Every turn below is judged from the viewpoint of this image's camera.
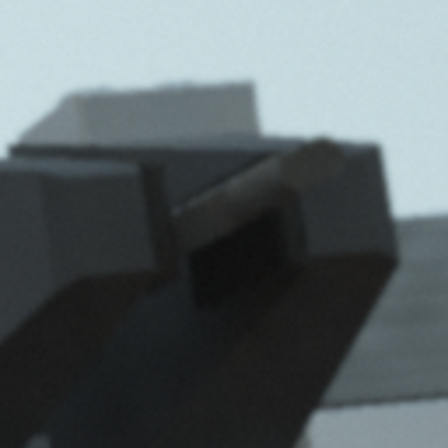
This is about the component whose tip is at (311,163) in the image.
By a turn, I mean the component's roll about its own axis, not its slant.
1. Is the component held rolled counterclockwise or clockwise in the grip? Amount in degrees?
counterclockwise, 24°
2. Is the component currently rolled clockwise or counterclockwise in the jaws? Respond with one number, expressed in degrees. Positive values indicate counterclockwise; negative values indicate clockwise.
24
